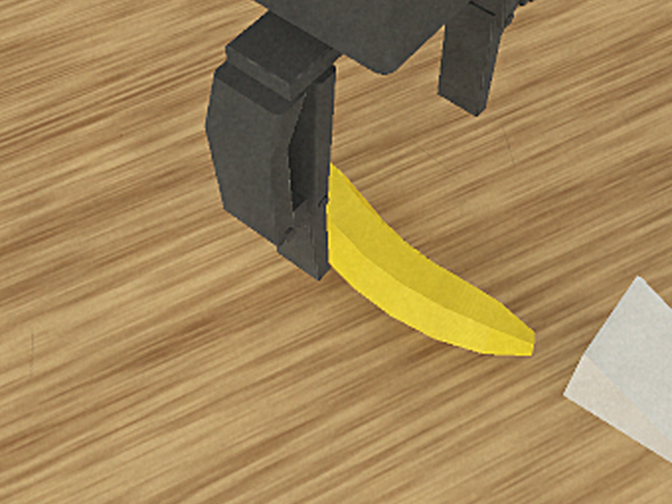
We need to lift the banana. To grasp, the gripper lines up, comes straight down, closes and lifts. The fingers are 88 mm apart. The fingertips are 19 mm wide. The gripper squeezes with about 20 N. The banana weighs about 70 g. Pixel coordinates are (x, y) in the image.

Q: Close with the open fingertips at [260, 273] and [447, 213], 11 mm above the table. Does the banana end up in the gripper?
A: Yes
